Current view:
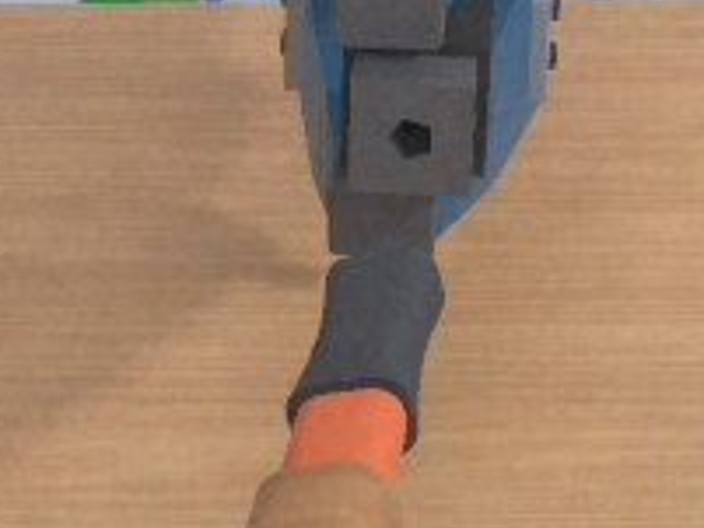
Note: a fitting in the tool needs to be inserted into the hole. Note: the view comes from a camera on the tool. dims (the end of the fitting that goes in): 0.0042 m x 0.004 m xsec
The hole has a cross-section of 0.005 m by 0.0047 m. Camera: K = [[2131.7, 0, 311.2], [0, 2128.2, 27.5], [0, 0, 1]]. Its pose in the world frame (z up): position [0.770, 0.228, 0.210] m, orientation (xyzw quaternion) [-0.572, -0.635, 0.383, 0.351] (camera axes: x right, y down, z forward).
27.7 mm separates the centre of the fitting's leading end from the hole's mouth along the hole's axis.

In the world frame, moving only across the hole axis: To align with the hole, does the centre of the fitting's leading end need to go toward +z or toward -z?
-z

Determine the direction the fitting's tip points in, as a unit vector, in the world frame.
[-0.99, 0.06, -0.09]

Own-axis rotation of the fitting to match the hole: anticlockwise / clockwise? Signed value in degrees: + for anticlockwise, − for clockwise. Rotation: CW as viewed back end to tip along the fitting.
-15

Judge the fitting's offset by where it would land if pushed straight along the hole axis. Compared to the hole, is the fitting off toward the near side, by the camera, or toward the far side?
Toward the near side, 1 mm.

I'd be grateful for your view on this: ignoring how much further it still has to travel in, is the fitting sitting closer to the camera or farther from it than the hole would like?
closer

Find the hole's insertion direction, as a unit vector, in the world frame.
[-1.00, 0.00, -0.09]

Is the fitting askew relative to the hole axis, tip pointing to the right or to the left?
right

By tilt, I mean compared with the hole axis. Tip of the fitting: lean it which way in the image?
Left
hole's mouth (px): x=410, y=139
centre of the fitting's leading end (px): x=394, y=253
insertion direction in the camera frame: [0.10, -0.37, 0.92]
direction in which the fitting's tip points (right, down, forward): [0.15, -0.37, 0.92]
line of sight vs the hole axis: 25°
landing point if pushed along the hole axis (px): x=410, y=131
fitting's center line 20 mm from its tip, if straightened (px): x=380, y=362
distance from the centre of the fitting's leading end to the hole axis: 1 mm
